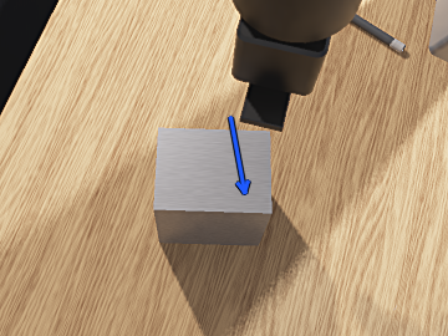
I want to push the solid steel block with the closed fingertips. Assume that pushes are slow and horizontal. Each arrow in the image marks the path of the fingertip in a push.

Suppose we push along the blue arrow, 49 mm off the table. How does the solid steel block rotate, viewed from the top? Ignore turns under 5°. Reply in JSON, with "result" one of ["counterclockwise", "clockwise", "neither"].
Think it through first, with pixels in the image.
The push goes from [230, 117] to [244, 192].
In the image, it goes mostly down.
The center of mass is at [211, 190].
The push's line passes right of the center of mass.
Pushing down, right of the center of mass, turns it clockwise.
Answer: {"result": "clockwise"}
